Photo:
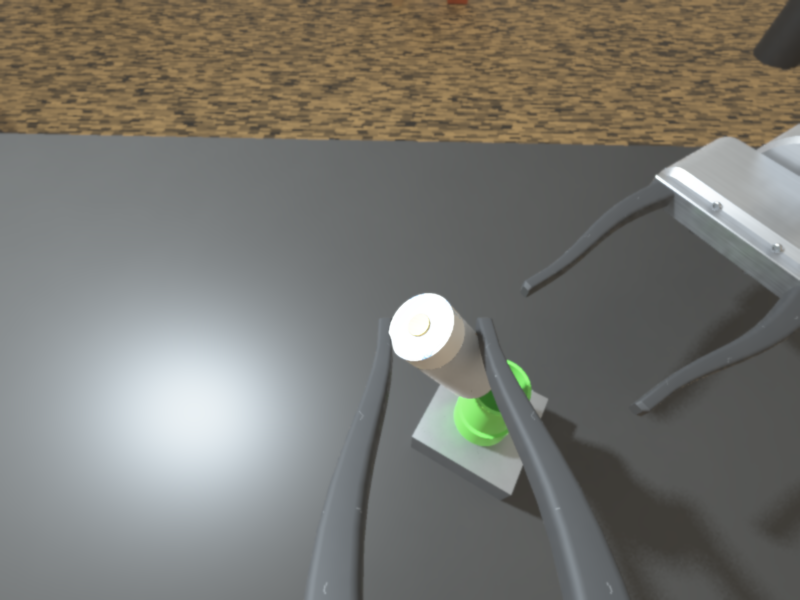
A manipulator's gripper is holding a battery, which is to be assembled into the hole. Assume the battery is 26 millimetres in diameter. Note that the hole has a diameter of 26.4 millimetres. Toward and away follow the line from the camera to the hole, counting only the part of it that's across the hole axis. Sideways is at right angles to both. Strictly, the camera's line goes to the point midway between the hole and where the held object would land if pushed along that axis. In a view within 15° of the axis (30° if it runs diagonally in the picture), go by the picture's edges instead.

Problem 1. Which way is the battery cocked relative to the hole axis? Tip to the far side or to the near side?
far side

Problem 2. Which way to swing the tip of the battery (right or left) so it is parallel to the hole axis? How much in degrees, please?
left, 25 deg

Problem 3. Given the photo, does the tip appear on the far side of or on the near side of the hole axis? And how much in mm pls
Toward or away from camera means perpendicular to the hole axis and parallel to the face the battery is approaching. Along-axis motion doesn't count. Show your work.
Tip at x=471, y=370, hole at x=501, y=386
Gap along the axis ≈ 21.7 mm
Pushed straight in, it lands at x=464, y=387
Its miss has a component of 18.1 px to the near side
Scale that way ≈ 1.86 px/mm
Offset = 18.1 / 1.86 = 9.7 mm
Final answer: near side, 9.7 mm

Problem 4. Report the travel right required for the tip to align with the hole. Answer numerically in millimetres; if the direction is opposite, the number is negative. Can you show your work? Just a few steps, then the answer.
Tip at x=471, y=370, hole at x=501, y=386
Gap along the axis ≈ 21.7 mm
Pushed straight in, it lands at x=464, y=387
Its miss has a component of 31.7 px left
Scale that way ≈ 2.09 px/mm
Offset = 31.7 / 2.09 = 15.2 mm
Final answer: 15.2

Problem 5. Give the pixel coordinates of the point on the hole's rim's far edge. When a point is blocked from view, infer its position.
x=511, y=365

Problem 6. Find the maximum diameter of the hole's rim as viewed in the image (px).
56 px

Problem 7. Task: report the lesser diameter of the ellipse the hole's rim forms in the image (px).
48 px

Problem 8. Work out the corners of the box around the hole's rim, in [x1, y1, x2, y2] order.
[474, 361, 527, 412]

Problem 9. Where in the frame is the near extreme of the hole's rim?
x=490, y=408

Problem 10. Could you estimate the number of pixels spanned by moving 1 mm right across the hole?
2.1

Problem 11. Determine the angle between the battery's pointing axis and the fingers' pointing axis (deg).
71 deg

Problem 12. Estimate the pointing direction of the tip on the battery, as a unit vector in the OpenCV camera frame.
[0.50, 0.45, 0.74]

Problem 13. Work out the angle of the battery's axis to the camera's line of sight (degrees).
28 deg

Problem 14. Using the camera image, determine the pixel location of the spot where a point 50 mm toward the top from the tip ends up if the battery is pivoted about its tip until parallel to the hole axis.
x=493, y=315
